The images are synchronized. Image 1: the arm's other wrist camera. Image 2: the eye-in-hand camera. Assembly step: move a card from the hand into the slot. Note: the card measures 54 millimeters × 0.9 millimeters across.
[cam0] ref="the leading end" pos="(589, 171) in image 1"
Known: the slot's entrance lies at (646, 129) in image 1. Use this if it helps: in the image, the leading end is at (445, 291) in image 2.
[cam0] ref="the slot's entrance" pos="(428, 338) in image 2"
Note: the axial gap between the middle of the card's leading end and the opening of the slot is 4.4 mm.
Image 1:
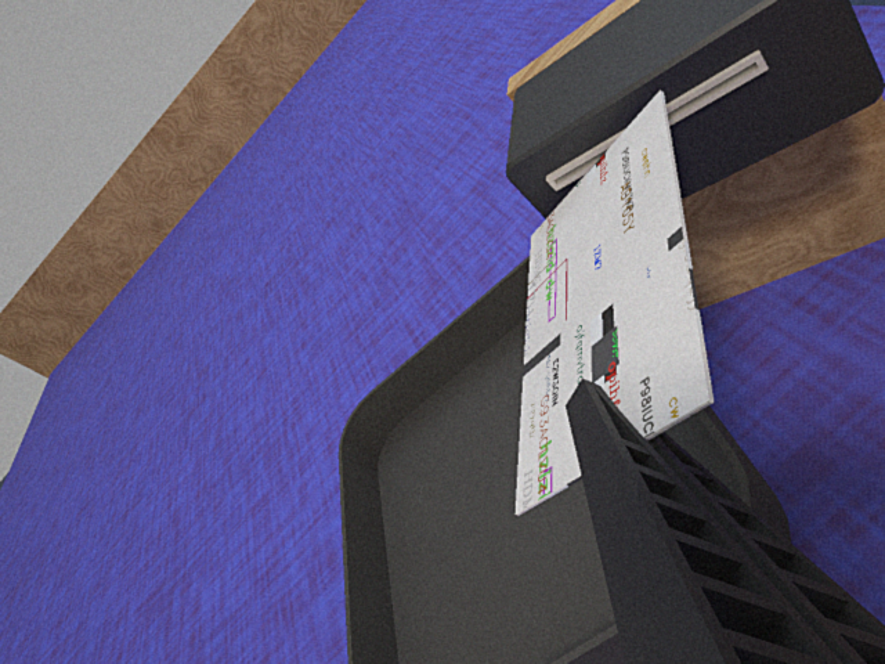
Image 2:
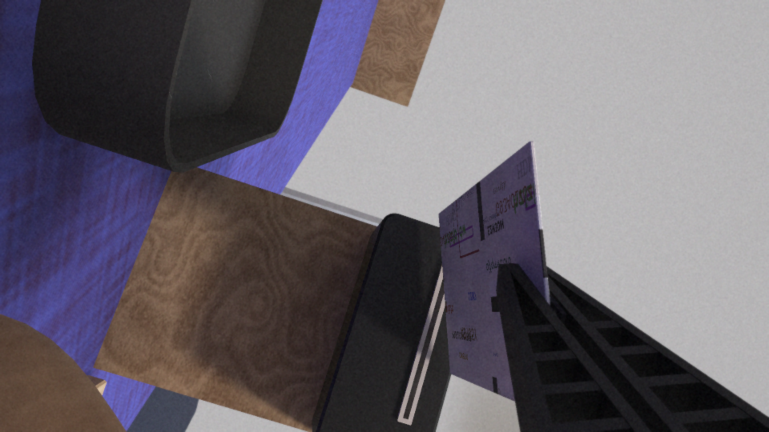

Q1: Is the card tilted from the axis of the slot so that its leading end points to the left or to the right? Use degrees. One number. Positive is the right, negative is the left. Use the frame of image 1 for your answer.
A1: -0.2
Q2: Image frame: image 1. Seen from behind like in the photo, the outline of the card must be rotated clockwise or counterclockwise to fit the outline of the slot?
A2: clockwise
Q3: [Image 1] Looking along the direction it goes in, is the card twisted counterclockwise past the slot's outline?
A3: Yes.
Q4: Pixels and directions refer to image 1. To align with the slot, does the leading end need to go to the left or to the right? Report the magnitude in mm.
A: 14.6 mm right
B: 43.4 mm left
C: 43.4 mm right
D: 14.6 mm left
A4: A
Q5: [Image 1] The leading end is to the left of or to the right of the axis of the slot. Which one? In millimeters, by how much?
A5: 14.6 mm left
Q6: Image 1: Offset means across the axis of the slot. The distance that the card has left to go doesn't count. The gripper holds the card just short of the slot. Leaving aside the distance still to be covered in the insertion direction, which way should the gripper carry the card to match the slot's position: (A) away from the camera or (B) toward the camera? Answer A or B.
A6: B
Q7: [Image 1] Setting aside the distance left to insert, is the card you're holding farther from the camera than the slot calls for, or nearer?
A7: Farther
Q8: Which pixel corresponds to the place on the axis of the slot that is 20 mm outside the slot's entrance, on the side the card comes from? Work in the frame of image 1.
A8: (652, 178)
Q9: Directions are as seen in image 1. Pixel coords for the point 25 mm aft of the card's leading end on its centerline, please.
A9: (591, 236)
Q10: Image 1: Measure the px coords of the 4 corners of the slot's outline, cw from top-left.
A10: (554, 179), (753, 63), (757, 69), (558, 184)
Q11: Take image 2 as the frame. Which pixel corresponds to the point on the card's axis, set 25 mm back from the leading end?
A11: (464, 288)
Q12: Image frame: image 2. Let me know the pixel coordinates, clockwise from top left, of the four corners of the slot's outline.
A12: (447, 262), (452, 263), (408, 418), (403, 416)
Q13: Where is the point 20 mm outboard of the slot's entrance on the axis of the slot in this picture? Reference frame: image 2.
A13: (441, 340)
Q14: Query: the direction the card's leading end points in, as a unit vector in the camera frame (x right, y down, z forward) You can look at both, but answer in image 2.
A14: [-0.12, 0.17, 0.98]
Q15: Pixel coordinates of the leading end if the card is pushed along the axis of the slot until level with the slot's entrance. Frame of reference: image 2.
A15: (442, 292)
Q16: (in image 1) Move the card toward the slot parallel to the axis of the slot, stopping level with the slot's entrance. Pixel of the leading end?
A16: (589, 161)
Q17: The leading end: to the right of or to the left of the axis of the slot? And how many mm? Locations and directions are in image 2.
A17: 5.1 mm right
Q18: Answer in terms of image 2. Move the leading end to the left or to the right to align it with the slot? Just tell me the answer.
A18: left
